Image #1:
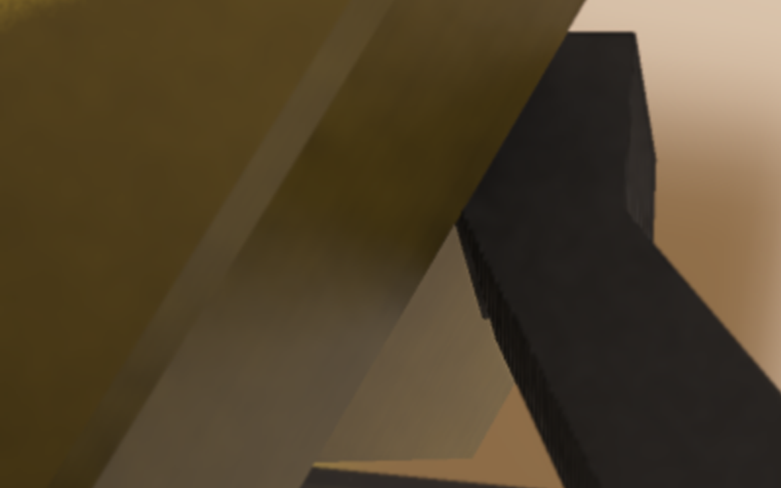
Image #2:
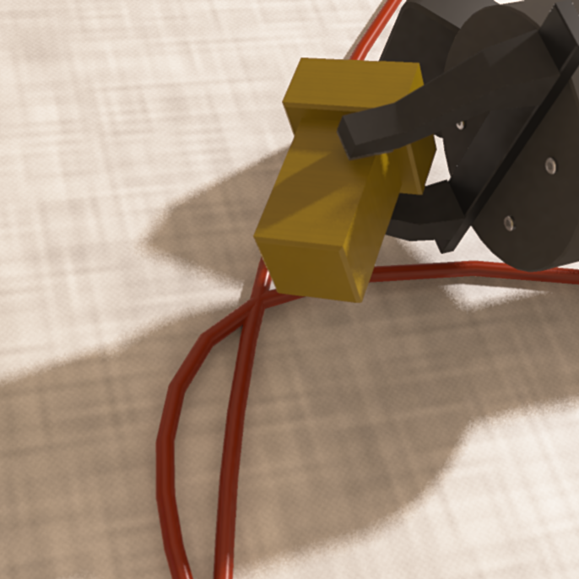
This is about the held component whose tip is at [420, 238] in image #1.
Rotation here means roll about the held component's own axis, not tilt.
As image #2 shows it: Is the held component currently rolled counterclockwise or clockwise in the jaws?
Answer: counterclockwise
